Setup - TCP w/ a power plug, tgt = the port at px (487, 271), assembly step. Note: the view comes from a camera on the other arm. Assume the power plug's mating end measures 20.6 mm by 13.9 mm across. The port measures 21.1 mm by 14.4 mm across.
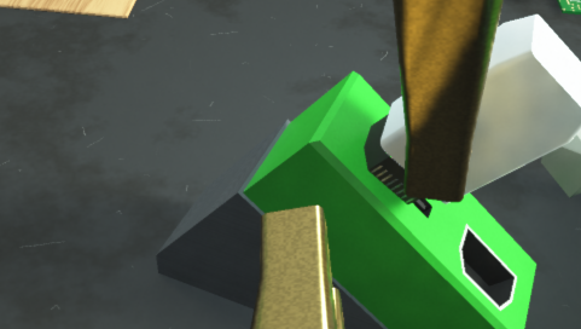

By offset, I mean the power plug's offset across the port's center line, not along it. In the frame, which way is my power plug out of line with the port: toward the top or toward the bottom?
top
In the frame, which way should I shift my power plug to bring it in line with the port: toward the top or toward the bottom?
bottom
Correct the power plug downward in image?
Yes
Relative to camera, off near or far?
Near
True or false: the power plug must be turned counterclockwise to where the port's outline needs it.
False
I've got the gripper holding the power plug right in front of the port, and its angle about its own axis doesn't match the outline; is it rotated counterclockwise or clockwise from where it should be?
It's rotated 7° counterclockwise from where it should be.
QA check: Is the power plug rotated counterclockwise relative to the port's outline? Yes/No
Yes
